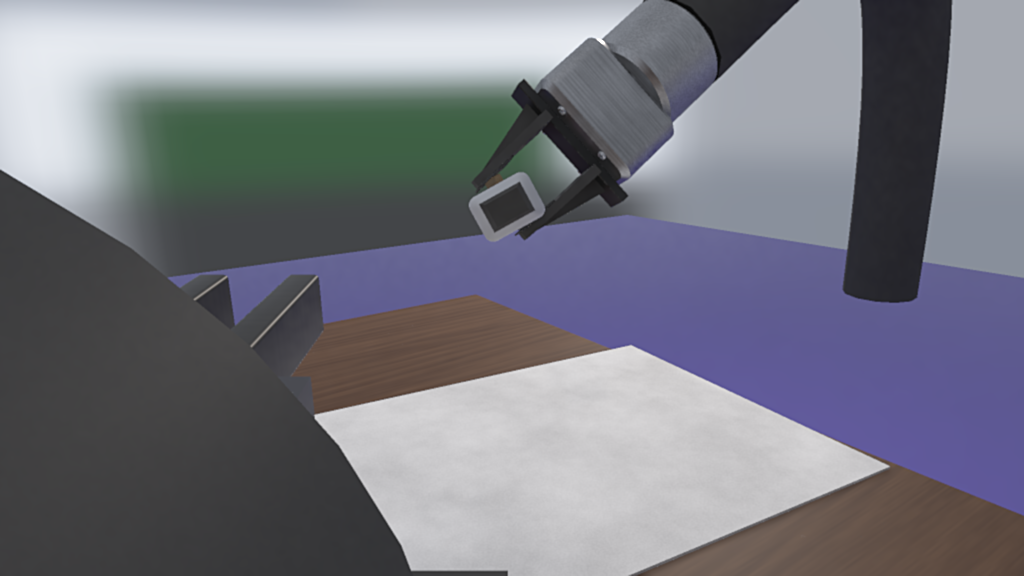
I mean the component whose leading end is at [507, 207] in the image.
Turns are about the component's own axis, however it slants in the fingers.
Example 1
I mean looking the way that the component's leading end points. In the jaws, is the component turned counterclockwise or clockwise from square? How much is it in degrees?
counterclockwise, 14°

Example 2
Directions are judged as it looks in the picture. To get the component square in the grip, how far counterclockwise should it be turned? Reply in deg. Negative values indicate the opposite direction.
14

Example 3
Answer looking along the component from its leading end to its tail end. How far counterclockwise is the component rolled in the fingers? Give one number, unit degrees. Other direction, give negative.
-14
